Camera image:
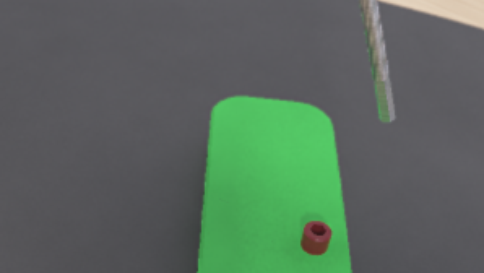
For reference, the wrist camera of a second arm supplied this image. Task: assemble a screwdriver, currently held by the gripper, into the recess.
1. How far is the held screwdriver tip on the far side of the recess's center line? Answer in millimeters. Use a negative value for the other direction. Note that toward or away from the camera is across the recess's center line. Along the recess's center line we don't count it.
+7.3
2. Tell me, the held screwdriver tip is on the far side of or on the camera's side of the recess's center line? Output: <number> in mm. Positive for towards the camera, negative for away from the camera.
-7.3
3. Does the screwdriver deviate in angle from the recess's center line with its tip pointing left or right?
Right
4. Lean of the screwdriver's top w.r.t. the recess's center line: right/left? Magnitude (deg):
Left, 22 degrees
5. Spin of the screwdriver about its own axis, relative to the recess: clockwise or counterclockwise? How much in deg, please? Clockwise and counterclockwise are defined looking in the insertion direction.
Hard to tell from this view: probably between 39 degrees clockwise and 2 degrees clockwise. I'd look again from closer, or from another side.
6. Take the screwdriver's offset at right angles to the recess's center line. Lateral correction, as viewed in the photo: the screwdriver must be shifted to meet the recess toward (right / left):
Left
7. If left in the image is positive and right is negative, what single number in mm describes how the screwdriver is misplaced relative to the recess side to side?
-7.9 mm
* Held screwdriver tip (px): (387, 119)
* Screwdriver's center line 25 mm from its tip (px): (369, 10)
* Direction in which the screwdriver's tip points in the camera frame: [0.27, 0.75, 0.61]
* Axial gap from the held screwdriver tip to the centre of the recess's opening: 30.4 mm
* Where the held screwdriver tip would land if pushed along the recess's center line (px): (355, 219)
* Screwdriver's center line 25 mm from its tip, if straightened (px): (417, 16)
